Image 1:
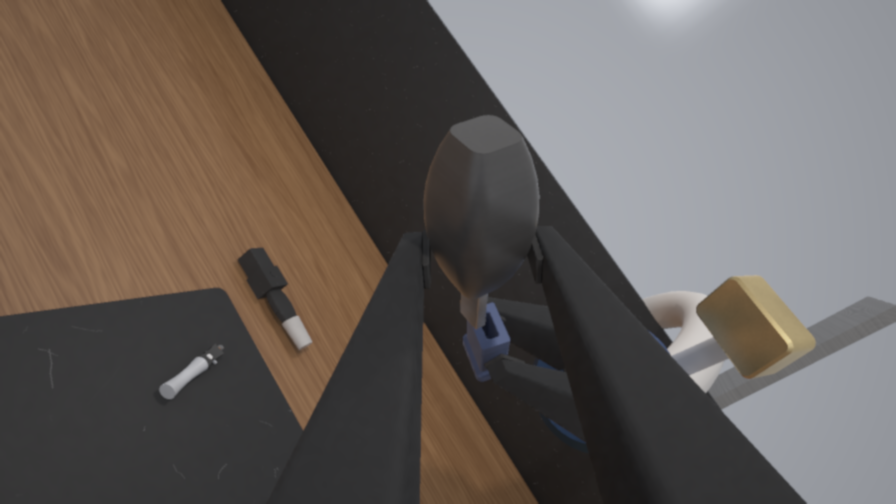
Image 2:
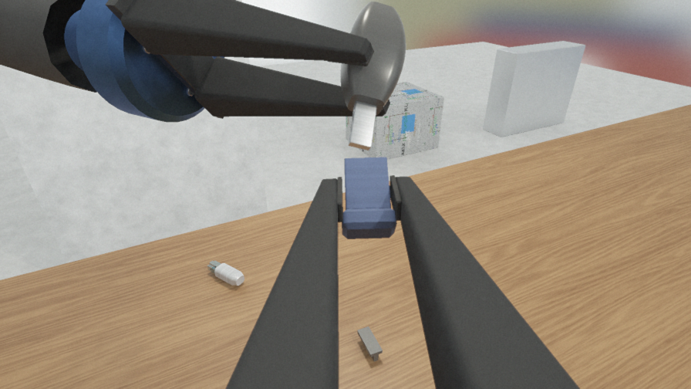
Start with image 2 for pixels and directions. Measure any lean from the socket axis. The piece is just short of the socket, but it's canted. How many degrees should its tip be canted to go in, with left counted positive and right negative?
-10°
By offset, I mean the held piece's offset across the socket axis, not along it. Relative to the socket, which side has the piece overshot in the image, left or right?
Left
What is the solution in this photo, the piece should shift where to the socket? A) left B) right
B
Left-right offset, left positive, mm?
2 mm
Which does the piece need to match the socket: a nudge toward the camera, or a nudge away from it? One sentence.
It needs a nudge toward the camera.
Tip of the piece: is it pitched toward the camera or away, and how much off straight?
Away, 5°
